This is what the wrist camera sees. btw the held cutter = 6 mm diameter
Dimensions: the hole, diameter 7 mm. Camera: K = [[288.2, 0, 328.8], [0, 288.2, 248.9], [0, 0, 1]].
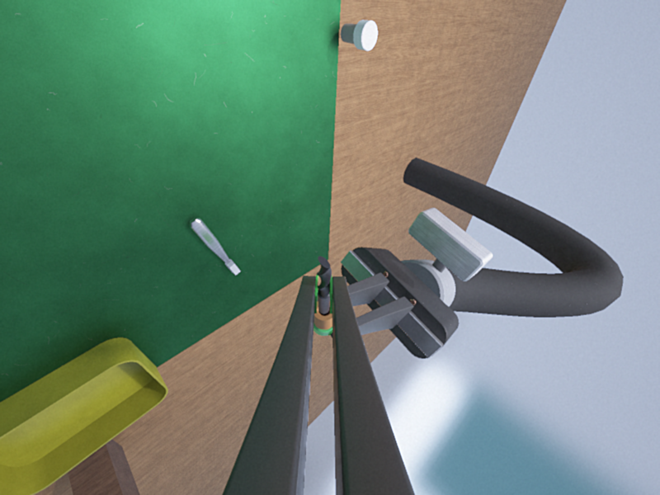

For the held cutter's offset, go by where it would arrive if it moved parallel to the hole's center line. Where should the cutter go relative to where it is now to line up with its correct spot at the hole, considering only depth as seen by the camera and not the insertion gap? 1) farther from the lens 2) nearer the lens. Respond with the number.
1
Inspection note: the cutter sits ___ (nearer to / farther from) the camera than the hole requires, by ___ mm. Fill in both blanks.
Nearer to, 1.2 mm
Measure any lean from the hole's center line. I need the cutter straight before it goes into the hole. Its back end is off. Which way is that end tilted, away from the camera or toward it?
Toward the camera.
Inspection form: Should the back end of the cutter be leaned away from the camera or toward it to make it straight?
The back end should be leaned 6° away from the camera.
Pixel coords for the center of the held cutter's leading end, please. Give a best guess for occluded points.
(323, 308)
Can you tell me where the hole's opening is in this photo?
(324, 309)
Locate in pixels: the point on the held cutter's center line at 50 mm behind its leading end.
(324, 272)
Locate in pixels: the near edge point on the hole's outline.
(324, 315)
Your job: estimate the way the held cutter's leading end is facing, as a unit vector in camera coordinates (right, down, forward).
[-0.02, 0.46, 0.89]
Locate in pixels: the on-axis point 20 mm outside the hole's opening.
(324, 294)
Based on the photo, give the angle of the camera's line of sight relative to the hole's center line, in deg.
21°
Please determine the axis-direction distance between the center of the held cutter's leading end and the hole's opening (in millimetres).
4.4 mm
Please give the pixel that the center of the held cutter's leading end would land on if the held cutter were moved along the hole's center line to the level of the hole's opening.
(323, 311)
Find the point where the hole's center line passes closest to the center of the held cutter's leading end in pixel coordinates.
(324, 306)
